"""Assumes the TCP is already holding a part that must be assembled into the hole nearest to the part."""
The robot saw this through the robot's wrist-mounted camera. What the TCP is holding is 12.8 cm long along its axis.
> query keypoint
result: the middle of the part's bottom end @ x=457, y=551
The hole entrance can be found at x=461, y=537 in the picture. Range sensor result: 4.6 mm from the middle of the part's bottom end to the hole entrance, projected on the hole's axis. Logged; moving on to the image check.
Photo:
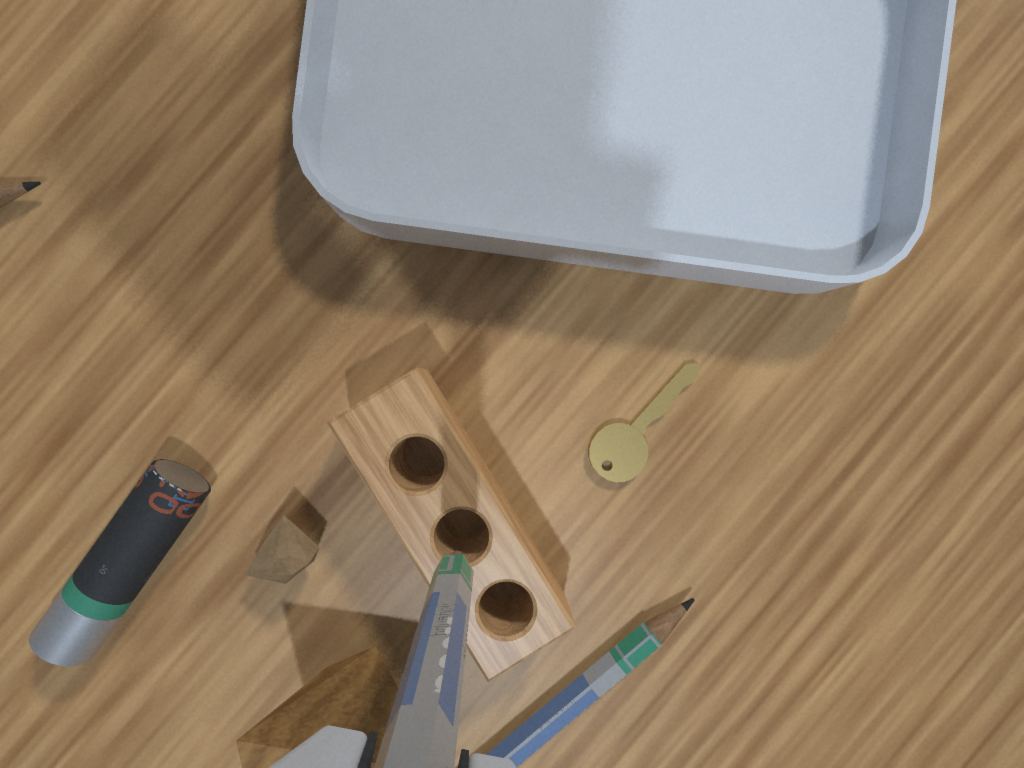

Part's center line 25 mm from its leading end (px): x=452, y=578
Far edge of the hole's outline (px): x=455, y=564
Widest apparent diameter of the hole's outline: 56 px
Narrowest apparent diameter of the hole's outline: 55 px
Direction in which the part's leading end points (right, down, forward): [-0.03, -0.01, 1.00]
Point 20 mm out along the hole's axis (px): x=457, y=556
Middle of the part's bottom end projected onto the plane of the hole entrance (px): x=458, y=547
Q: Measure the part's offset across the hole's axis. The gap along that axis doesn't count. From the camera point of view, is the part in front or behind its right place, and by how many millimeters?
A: Behind, 3.0 mm
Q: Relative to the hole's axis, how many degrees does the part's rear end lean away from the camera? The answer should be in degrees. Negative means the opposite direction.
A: 0
